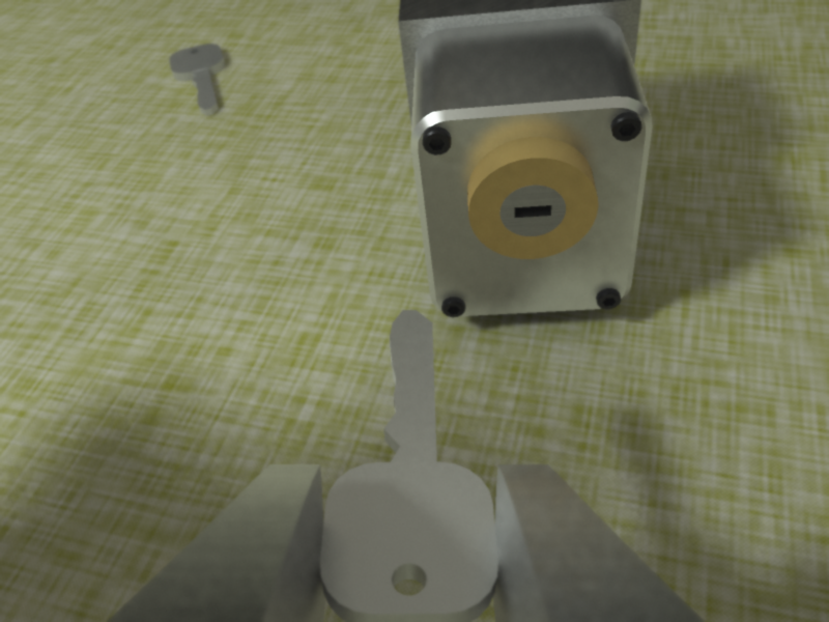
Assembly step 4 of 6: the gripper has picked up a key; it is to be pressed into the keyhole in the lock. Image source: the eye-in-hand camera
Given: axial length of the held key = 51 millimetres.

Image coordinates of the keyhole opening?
(532, 211)

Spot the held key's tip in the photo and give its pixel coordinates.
(409, 315)

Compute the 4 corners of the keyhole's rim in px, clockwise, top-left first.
(514, 207), (551, 204), (551, 215), (514, 218)

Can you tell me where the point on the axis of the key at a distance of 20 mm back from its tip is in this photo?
(409, 409)

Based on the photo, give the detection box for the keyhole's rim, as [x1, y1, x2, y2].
[514, 204, 551, 218]

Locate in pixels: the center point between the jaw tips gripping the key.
(409, 528)

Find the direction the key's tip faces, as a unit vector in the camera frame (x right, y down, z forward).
[0.00, -0.66, 0.75]

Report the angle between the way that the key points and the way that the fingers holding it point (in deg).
22.4

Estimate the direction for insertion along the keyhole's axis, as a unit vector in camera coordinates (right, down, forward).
[0.03, -0.72, 0.69]

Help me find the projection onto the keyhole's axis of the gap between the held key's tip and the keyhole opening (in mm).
37.5

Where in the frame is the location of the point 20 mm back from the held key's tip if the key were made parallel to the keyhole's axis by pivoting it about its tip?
(405, 416)

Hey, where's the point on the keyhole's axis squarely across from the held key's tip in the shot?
(550, 352)

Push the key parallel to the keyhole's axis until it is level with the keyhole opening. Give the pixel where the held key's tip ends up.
(415, 176)

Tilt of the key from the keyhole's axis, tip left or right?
Left

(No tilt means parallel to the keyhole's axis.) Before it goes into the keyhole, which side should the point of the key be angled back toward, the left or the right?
It should be angled back toward the right.

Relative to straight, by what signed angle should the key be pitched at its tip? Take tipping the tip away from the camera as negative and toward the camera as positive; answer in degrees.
+4.7°

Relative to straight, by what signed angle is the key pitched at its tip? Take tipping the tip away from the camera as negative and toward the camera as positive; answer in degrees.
-4.7°

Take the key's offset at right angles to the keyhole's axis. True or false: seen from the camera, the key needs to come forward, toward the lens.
False

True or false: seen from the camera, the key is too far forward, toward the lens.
True

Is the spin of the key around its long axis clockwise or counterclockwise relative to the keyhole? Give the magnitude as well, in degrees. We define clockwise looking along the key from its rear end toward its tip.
6.1° clockwise

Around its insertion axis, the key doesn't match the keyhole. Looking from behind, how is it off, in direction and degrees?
Clockwise by 6.1°
